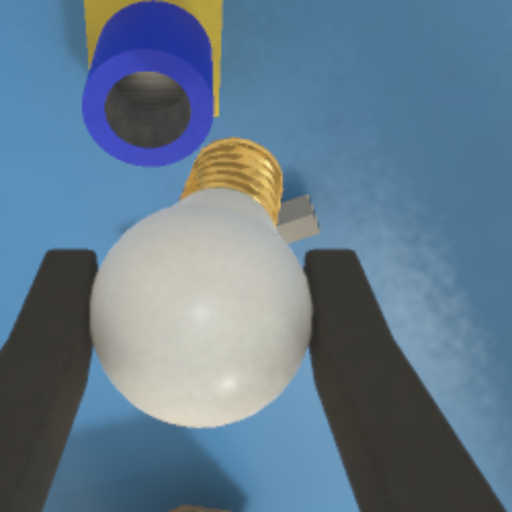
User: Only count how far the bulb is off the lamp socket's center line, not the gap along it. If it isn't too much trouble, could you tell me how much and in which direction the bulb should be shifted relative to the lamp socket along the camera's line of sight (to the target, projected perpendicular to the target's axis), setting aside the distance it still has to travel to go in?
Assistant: 0.7 mm toward the camera
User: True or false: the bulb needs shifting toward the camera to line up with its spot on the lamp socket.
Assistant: True
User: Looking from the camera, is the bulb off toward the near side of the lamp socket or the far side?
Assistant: Far side
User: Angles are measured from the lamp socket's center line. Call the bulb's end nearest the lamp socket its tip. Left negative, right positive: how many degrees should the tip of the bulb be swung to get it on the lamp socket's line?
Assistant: -11°
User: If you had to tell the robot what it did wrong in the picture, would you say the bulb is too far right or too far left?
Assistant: I'd say it's too far right.
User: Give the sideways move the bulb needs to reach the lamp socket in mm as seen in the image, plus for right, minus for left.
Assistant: -17.5 mm
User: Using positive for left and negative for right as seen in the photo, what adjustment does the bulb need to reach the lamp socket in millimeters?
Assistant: +17.5 mm
